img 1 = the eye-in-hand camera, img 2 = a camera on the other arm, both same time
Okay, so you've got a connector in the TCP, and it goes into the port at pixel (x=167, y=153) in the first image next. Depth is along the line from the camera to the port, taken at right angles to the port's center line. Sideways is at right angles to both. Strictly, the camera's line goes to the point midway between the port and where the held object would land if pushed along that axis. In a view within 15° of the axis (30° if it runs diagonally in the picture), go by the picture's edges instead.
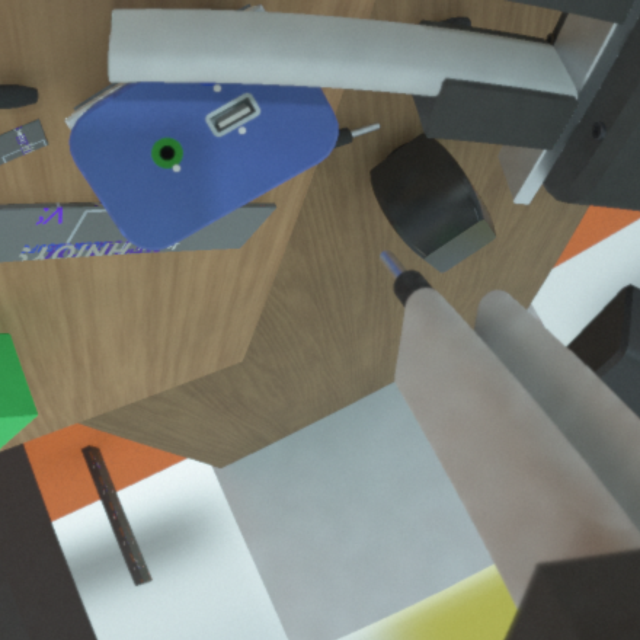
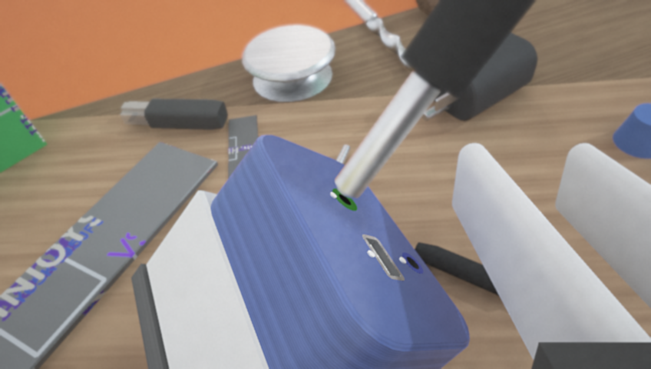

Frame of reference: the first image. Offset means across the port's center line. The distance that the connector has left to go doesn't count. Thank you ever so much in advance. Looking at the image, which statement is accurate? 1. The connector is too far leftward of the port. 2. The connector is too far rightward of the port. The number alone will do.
2
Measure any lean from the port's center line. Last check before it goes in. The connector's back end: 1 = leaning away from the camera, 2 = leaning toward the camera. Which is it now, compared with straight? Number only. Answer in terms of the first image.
1
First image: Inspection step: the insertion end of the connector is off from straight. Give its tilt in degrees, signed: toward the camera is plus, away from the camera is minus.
5°
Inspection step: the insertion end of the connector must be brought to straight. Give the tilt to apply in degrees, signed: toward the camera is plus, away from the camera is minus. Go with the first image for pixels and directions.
-5°
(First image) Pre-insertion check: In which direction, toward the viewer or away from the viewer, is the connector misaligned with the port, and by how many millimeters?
Away from the viewer, 50.4 mm
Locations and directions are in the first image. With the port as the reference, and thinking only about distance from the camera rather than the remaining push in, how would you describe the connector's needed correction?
Closer to the camera
